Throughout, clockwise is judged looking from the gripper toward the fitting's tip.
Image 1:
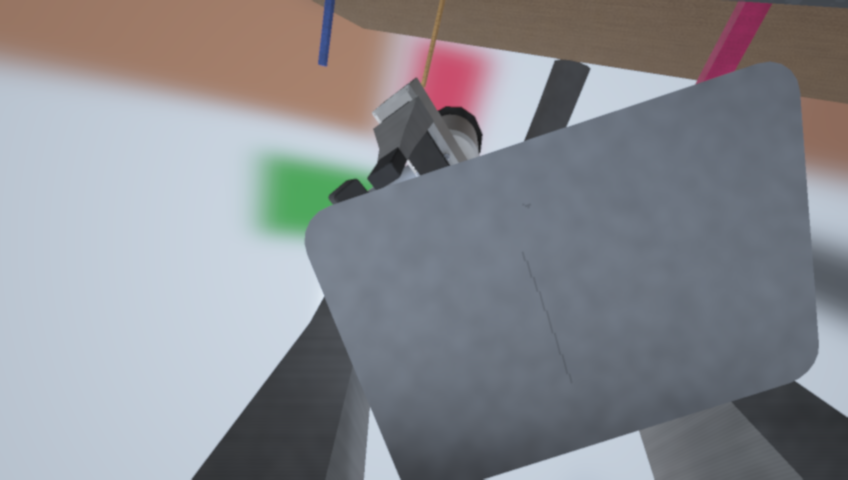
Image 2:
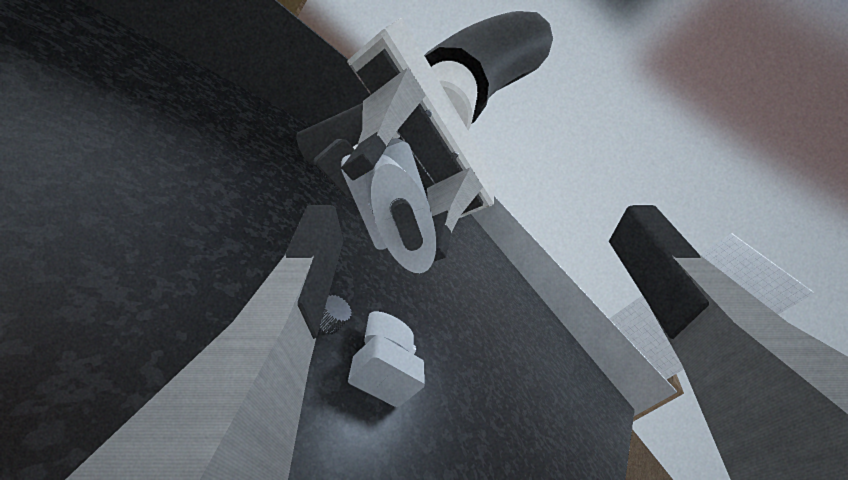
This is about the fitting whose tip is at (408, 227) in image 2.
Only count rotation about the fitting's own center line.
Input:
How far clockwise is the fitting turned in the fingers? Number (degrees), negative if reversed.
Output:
-18

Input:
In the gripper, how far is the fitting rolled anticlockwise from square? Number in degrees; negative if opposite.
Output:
18
